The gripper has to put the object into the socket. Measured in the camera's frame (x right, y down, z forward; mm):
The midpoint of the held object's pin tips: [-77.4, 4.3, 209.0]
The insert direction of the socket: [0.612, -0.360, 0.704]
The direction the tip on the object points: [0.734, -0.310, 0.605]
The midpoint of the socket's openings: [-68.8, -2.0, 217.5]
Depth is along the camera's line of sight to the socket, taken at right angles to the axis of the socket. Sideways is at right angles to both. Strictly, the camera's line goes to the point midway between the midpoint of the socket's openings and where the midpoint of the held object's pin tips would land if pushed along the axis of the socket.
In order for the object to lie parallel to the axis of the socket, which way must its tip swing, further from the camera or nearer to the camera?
Further

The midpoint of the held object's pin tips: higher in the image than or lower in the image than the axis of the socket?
Lower

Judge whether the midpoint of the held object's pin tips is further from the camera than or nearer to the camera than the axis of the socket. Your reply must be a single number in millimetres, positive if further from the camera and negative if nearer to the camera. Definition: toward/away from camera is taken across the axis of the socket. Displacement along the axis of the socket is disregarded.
+1.2

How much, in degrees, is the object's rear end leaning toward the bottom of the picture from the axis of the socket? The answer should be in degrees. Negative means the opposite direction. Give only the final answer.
-5
